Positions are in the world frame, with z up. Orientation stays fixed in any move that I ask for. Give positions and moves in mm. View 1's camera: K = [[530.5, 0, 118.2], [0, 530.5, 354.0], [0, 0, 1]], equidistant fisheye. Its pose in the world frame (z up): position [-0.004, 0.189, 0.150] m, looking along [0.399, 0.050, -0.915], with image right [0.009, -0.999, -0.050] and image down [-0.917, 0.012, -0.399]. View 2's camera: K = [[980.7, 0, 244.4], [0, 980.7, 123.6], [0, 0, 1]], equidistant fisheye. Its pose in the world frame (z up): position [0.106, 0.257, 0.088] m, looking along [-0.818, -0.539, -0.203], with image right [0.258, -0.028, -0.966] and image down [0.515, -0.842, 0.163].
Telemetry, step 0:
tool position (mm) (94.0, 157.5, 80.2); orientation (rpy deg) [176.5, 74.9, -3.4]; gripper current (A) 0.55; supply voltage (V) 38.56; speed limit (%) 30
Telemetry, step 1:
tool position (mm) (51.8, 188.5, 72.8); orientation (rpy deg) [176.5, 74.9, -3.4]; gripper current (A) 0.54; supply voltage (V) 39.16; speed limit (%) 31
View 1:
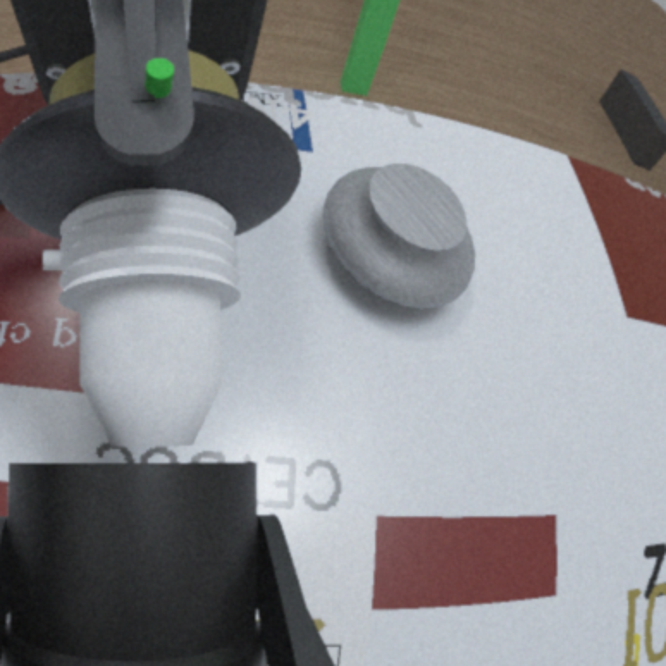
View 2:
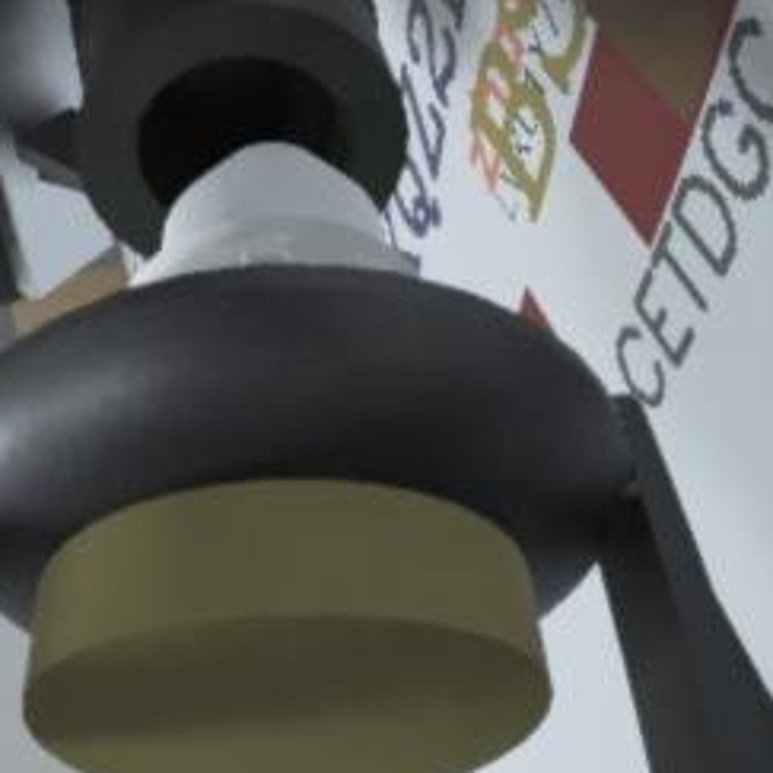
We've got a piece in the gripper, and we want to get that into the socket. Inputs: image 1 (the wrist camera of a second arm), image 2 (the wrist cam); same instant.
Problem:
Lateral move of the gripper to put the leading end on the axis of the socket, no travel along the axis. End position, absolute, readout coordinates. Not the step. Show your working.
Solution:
Now at (51.8, 188.5, 72.8)
Move by (-0.6, 3.2, 2.9)
x: 51.8 - 0.6 = 51.2
y: 188.5 + 3.2 = 191.7
z: 72.8 + 2.9 = 75.7
Answer: (51.2, 191.7, 75.7)

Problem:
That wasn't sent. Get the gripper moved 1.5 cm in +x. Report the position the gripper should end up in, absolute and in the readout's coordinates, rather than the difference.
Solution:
(66.8, 188.5, 72.8)
